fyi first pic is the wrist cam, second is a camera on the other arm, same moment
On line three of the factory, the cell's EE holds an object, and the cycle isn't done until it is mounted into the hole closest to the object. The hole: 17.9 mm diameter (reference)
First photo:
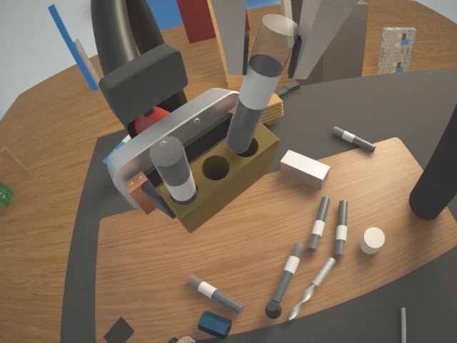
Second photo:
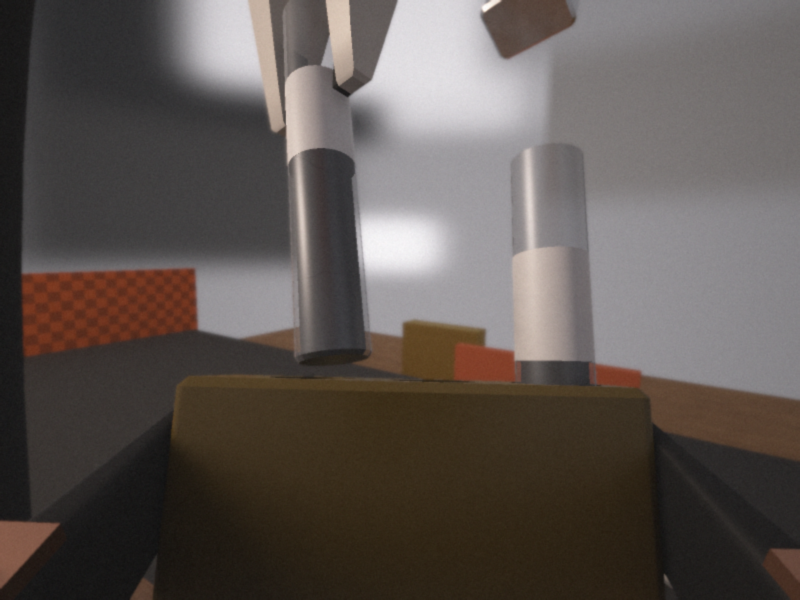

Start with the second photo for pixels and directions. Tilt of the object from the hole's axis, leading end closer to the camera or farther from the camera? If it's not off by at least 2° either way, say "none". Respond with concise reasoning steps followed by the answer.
If it were straight, the object would be seen about 91° from end-on
It's seen about 98° from end-on
Its tail end leans 98 - 91 = 7° farther from the camera, so its leading end points closer to the camera
Answer: Closer
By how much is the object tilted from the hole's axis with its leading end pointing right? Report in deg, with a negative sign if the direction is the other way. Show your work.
Leading end at (334, 360)
50 mm back along its center line: (321, 152)
If it were straight, that would be at (345, 137)
The difference has a component of 23.8 px left
At about 4.37 px/mm, that's 23.8 / 4.37 = 5.4 mm
Its tail end leans asin(5.4 / 50) = 6° that way, so its leading end points right
Answer: 6
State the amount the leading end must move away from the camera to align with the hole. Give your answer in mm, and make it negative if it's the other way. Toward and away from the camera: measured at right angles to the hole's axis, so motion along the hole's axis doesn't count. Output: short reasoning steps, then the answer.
The second photo: leading end at (334, 360), hole at (313, 377)
The first photo: leading end at (236, 143), hole at (245, 145)
Let g be the gap along the axis, d the offset away from the second photo's camera, and s the offset to the right in the second photo
s ≈ 4.2 mm
In the second photo it looks 3.6 mm out along the axis: 1.0 g + 0.03 d = 3.6
In the first photo it looks -5.5 mm across the axis (right is positive): 0.86 d - 0.52 s = -5.5
Solving: g = 3.7 mm, d = -3.9 mm
Answer: 3.9
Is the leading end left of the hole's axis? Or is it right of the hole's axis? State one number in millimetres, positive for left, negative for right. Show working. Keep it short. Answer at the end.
Leading end at (334, 360), hole at (313, 377)
Gap along the axis ≈ 3.7 mm
Pushed straight in, it lands at (333, 378)
Its miss has a component of 20.4 px right
Scale that way ≈ 4.88 px/mm
Offset = 20.4 / 4.88 = 4.2 mm
Answer: -4.2
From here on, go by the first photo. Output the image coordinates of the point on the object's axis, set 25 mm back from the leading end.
(245, 121)
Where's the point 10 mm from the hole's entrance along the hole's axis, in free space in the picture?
(246, 137)
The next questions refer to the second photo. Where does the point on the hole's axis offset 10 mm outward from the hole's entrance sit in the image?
(315, 330)
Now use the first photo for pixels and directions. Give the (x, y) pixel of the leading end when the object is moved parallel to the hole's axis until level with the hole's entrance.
(236, 146)
